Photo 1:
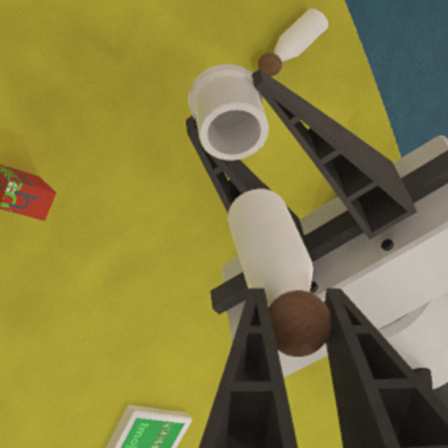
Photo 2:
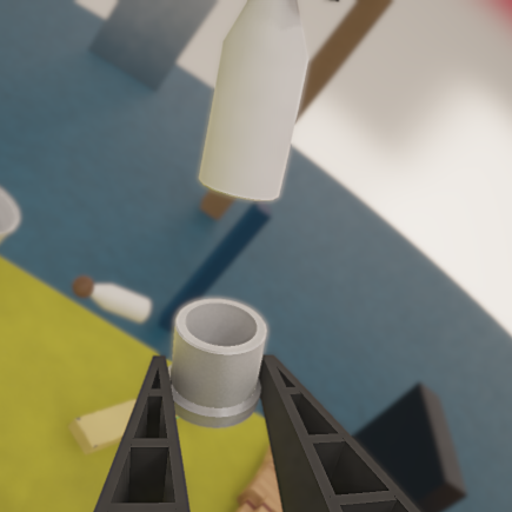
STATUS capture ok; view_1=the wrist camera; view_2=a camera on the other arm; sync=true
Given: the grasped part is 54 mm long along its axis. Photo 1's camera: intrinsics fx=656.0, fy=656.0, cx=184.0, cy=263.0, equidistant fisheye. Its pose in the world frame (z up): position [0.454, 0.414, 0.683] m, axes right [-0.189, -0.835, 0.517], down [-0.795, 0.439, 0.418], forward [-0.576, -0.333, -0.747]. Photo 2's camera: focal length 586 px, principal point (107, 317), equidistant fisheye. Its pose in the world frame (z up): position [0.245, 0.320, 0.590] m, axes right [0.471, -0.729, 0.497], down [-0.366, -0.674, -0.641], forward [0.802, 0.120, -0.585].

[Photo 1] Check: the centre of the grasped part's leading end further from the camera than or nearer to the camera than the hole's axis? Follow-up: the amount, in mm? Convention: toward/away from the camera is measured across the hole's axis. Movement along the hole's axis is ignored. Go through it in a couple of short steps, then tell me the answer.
Photo 1: leading end at (257, 214), hole at (234, 132)
Photo 2: leading end at (238, 188), hole at (221, 323)
Let g be the gap along the axis, d the offset away from photo 1's camera, and s the offset to the right in photo 1
s ≈ 0.7 mm
In photo 1 it looks 23.4 mm out along the axis: 0.58 g + 0.82 d = 23.4
In photo 2 it looks 27.2 mm out along the axis: 0.81 g - 0.58 d - 0.11 s = 27.2
Solving: g = 35.9 mm, d = 3.1 mm
So: 3.1 mm further

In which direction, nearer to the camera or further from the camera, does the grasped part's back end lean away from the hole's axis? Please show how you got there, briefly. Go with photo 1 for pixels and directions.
Leading end at (257, 214)
50 mm back along its center line: (301, 333)
If it were straight, that would be at (291, 360)
The difference has a component of 21.3 px nearer to the camera
At about 2.62 px/mm, that's 21.3 / 2.62 = 8.1 mm
Its back end leans asin(8.1 / 50) = 9° that way, so its leading end points further from the camera
So: nearer

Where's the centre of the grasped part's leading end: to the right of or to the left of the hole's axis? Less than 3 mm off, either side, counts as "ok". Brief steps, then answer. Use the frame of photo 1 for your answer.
Leading end at (257, 214), hole at (234, 132)
Gap along the axis ≈ 36.0 mm
Pushed straight in, it lands at (238, 140)
Its miss has a component of 2.2 px to the right
Scale that way ≈ 3.16 px/mm
Offset = 2.2 / 3.16 = 0.7 mm
So: ok

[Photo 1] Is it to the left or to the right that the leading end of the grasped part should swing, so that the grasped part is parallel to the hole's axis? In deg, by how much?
4° right

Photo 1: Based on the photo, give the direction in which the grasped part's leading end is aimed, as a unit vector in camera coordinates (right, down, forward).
[-0.11, -0.57, 0.81]

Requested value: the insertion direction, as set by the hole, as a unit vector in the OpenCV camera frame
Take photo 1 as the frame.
[-0.08, -0.71, 0.70]

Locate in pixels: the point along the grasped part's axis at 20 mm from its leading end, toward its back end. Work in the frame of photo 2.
(258, 90)

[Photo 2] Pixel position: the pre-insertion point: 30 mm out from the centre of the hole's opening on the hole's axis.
(235, 208)

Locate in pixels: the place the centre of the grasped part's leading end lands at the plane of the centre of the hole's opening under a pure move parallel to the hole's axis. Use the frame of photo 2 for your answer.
(220, 332)

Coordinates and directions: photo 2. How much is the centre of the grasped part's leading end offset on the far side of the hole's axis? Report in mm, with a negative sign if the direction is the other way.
-3.4
